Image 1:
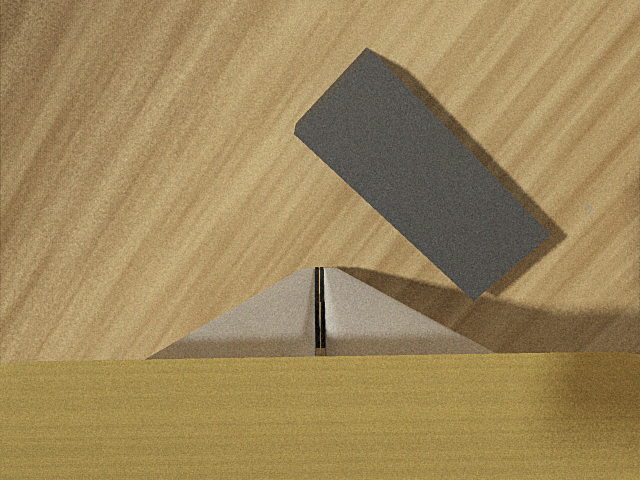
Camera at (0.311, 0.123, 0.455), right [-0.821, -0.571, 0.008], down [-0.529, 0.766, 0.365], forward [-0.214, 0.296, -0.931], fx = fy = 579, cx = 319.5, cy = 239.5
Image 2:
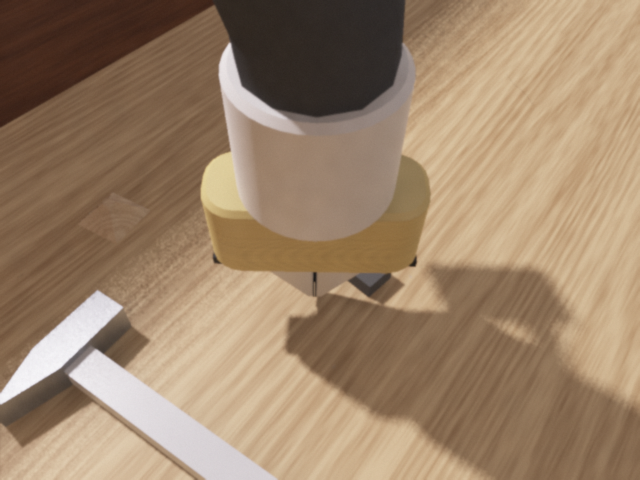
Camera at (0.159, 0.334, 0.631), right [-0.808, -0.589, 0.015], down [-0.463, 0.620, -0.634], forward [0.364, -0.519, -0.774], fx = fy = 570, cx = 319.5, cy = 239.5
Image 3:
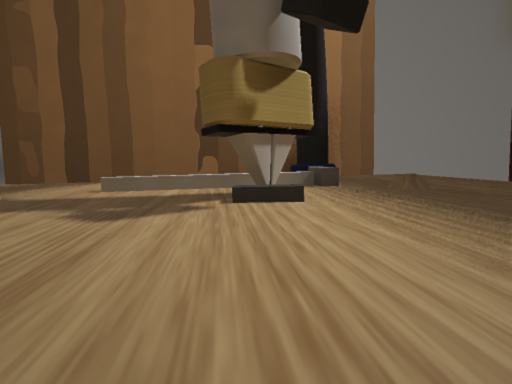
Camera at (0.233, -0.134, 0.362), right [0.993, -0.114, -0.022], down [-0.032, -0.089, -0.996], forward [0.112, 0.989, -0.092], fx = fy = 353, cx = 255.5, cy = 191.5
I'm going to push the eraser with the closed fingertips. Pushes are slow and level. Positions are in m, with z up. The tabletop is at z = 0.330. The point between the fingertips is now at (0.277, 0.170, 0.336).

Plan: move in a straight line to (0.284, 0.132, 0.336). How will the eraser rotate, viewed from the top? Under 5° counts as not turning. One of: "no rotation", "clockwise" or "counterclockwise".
clockwise
